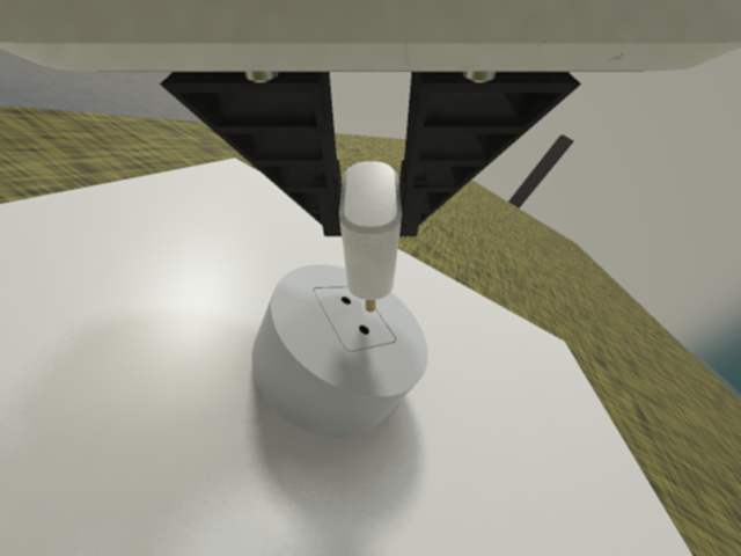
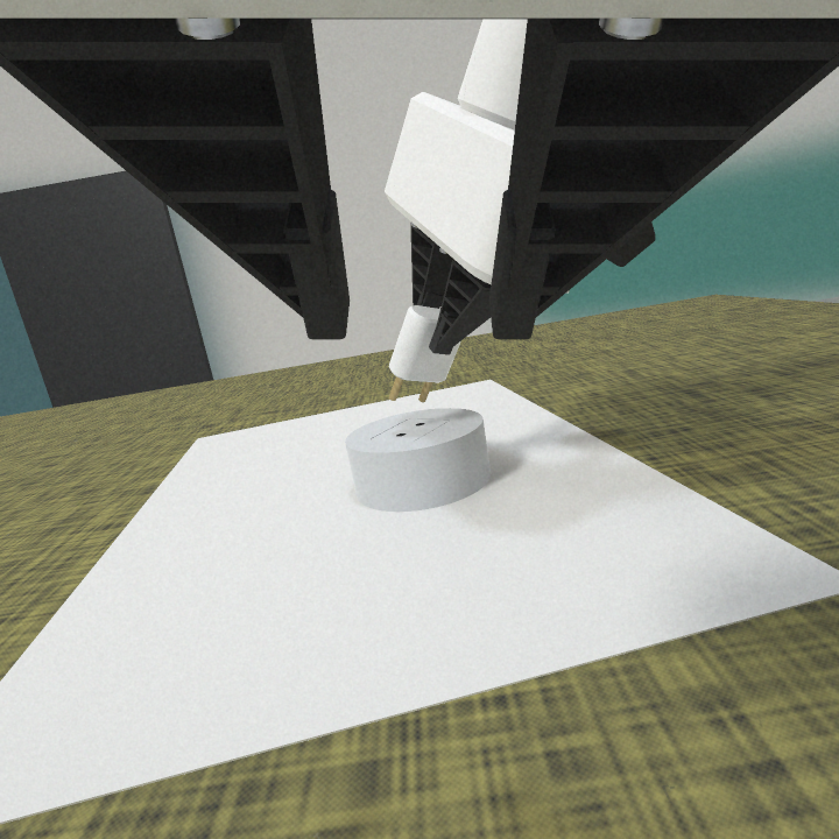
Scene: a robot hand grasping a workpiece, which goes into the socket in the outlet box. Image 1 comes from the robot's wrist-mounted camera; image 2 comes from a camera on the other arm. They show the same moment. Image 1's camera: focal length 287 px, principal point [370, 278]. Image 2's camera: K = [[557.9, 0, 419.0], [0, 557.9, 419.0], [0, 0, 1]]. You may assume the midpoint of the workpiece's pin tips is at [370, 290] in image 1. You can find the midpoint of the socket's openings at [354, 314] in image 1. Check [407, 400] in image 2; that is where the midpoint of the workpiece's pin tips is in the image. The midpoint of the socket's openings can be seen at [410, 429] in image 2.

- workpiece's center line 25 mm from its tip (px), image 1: [370, 253]
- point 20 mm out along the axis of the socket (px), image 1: [373, 284]
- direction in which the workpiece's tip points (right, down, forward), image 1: [0.00, 0.59, 0.81]
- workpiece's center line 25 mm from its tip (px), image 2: [421, 361]
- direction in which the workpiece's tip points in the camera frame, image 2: [-0.32, 0.81, 0.49]
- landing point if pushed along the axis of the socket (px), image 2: [412, 429]
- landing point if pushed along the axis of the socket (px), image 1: [354, 315]
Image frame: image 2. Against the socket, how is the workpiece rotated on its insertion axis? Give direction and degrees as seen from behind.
Clockwise 28.7°
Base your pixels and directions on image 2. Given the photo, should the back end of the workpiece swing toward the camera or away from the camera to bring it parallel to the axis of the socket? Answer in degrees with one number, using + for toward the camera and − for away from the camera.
-19.3
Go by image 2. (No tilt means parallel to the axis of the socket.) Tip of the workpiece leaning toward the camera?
No
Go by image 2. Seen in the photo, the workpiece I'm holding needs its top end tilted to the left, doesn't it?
Yes
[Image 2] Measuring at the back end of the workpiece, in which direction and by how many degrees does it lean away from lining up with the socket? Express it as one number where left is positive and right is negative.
-26.7°
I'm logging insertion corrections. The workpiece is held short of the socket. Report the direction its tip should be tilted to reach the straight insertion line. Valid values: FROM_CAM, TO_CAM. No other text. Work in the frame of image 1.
TO_CAM
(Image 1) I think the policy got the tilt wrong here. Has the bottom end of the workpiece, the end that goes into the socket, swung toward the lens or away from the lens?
away
